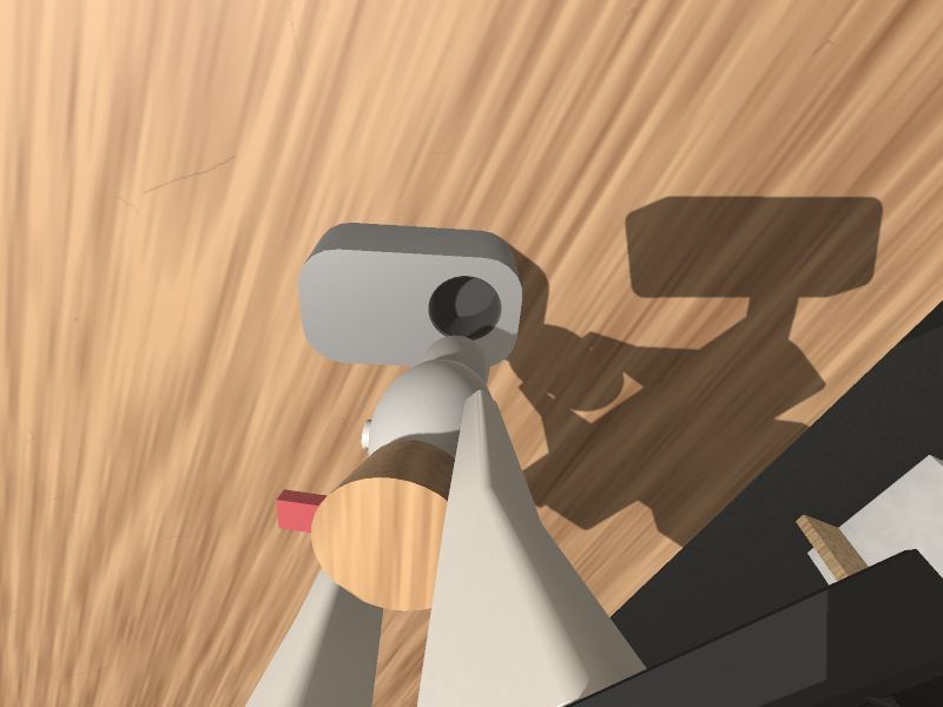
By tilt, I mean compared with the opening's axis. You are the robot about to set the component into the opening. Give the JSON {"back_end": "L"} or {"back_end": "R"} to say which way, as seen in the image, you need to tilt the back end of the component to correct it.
{"back_end": "R"}
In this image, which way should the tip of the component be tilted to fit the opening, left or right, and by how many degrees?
Left, 8 degrees
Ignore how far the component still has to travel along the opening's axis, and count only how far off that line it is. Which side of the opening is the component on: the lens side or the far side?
the far side
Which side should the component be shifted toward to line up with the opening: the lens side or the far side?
the lens side
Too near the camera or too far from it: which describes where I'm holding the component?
Too far from it.
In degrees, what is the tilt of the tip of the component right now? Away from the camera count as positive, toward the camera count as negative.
+9°
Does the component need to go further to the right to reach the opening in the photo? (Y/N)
Y
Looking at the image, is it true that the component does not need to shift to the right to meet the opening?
No
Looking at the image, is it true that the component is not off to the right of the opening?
Yes
